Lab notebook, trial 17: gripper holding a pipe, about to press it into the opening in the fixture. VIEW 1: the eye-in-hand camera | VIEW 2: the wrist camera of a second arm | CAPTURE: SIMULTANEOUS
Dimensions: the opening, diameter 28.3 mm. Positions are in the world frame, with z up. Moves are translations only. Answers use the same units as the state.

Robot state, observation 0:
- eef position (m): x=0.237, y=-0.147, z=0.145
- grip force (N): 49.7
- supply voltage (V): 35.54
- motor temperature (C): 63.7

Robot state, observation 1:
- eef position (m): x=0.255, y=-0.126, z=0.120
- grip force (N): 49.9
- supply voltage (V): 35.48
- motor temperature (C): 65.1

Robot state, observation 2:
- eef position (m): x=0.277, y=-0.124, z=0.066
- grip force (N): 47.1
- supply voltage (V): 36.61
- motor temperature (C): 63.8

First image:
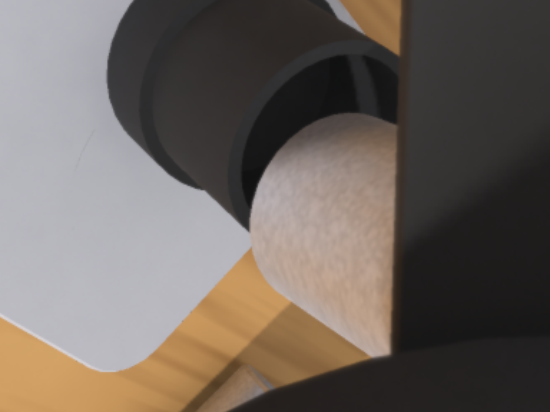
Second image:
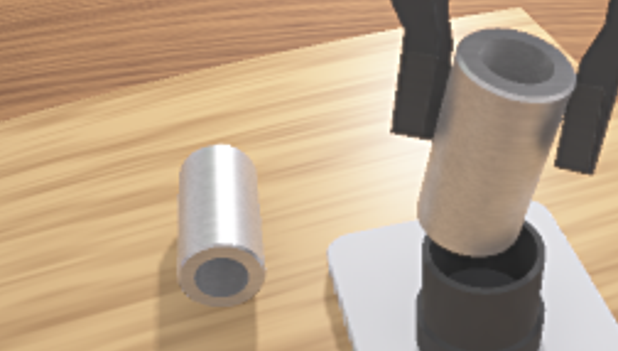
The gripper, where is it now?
x=0.277, y=-0.124, z=0.066
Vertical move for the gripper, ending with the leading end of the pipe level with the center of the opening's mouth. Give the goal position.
x=0.277, y=-0.124, z=0.059
